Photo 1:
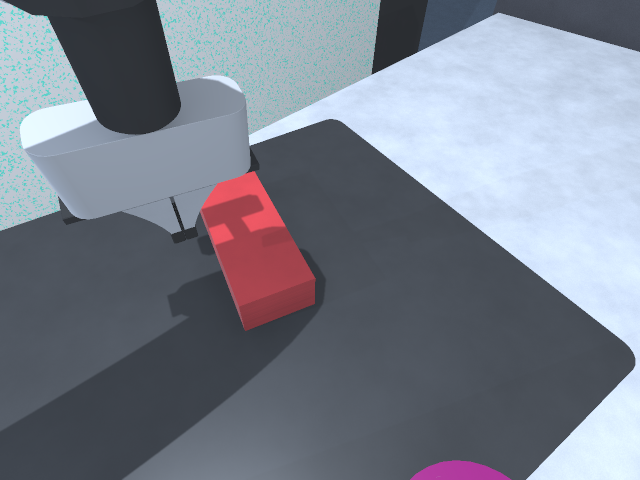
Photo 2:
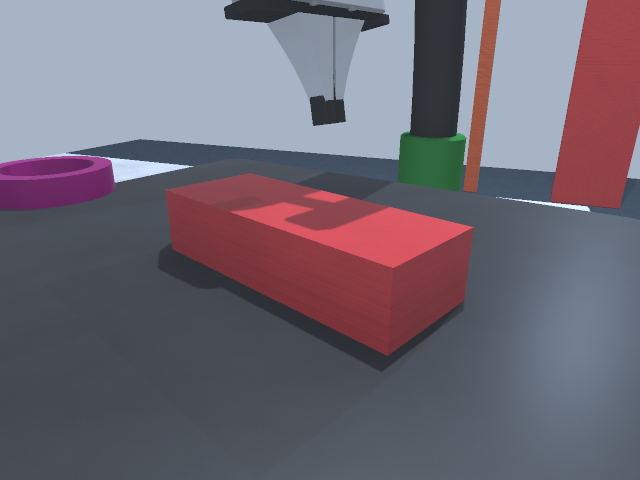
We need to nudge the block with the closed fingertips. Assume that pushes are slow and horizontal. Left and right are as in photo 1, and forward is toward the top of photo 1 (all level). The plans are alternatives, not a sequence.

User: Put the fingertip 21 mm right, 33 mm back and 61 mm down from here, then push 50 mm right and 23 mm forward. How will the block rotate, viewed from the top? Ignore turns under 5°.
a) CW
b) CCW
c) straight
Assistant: b

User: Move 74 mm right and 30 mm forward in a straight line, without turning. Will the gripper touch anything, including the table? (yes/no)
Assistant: no

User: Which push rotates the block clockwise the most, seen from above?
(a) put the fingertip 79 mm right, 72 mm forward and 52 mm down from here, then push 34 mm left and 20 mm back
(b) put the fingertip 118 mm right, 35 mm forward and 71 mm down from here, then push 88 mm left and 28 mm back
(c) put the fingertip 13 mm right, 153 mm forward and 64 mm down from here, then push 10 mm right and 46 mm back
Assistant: (b)

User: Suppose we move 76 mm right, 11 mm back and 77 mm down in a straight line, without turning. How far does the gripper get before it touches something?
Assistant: About 50 mm

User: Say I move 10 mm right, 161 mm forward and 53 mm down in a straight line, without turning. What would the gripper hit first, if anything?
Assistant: The block

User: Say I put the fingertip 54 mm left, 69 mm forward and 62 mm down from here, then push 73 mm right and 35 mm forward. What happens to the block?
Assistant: It slides, and turns clockwise by about 30° (seen from above).

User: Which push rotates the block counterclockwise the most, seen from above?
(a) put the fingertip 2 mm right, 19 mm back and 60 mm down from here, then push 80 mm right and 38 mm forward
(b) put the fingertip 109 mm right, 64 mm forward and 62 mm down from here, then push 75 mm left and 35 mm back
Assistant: (a)

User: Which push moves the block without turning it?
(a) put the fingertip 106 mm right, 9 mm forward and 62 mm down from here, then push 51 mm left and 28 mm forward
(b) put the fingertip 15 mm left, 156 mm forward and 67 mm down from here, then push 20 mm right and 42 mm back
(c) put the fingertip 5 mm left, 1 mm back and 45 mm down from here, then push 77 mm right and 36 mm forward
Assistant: (b)

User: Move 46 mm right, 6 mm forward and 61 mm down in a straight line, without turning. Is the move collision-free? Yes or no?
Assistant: No

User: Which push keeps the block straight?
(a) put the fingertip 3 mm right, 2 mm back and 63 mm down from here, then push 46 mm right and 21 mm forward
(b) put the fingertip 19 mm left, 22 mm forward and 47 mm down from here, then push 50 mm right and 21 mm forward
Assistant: (b)
